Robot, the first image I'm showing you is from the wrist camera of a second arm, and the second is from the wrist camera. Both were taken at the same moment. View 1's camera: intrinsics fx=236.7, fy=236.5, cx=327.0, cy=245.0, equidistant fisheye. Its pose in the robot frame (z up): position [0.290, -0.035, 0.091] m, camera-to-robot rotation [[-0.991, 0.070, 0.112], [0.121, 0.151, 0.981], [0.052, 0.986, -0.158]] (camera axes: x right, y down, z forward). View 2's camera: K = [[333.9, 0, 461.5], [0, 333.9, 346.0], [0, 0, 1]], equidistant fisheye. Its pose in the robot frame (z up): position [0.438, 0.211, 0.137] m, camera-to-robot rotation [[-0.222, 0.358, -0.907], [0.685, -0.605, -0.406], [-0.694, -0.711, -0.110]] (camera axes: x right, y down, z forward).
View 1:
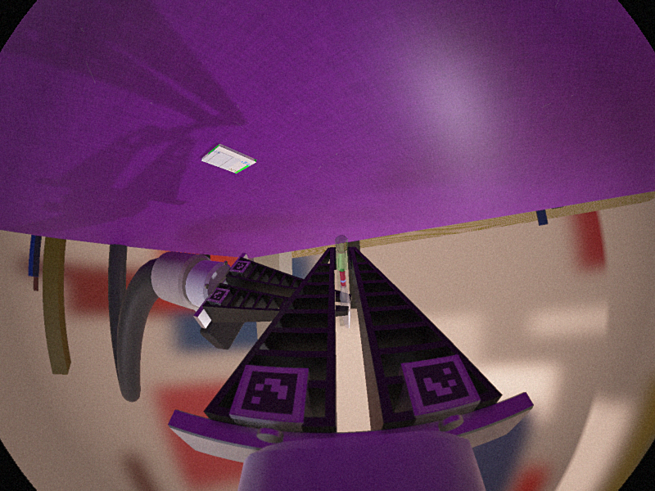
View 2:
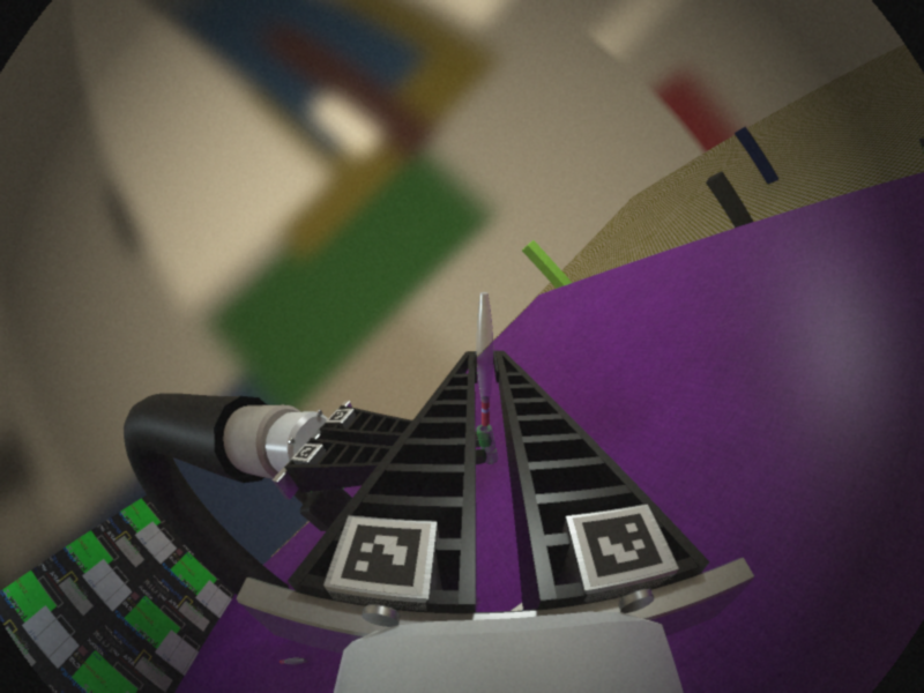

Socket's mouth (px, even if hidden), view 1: (341, 268)
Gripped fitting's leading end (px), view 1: (342, 270)
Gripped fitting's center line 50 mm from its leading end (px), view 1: (346, 315)
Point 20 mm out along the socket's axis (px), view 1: (342, 292)
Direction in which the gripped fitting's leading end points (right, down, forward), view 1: [-0.11, -0.82, -0.56]
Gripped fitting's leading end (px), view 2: (485, 424)
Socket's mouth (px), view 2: (483, 427)
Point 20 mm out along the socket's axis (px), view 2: (475, 395)
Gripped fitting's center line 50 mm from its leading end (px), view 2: (484, 329)
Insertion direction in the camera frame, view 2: [0.22, 0.90, 0.37]
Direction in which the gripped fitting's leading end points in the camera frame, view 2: [0.04, 0.93, 0.36]
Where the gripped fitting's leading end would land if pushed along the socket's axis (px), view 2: (486, 427)
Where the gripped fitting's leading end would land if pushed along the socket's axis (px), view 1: (342, 267)

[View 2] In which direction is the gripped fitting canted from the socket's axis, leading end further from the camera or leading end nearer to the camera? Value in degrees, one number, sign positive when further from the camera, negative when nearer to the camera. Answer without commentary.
0

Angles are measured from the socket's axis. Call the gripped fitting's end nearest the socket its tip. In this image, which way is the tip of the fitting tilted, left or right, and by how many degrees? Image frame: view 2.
Left, 11 degrees
